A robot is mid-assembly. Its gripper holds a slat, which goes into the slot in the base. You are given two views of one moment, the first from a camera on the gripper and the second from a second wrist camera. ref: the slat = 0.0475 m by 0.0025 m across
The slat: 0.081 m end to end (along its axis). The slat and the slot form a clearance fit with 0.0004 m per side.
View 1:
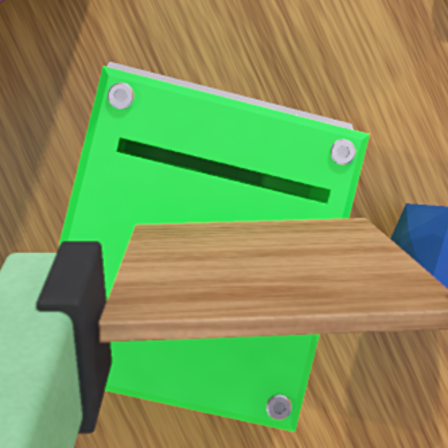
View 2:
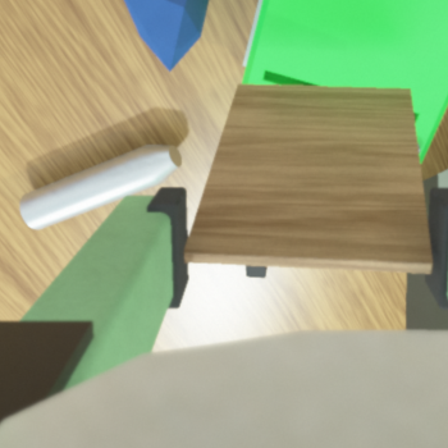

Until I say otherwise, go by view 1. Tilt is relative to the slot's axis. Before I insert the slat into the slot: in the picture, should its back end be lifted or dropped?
Lifted
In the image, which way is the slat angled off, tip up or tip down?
Tip up
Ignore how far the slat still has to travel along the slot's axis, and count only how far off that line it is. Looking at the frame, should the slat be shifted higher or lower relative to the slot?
Higher
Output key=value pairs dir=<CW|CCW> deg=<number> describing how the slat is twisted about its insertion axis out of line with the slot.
dir=CCW deg=15
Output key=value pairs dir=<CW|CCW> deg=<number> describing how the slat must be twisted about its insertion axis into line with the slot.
dir=CW deg=15
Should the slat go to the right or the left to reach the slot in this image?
The left
